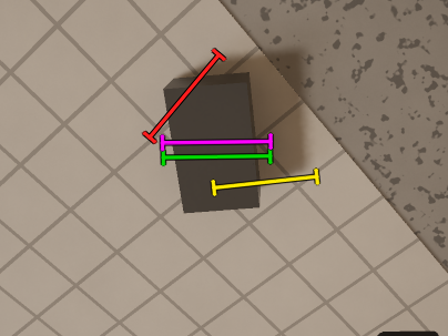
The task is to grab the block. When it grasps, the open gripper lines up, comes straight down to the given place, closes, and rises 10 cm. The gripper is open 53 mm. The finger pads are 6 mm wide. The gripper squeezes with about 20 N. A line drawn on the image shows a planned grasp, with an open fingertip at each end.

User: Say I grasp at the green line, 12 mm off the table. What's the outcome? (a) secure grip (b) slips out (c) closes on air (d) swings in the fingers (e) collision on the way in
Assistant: a
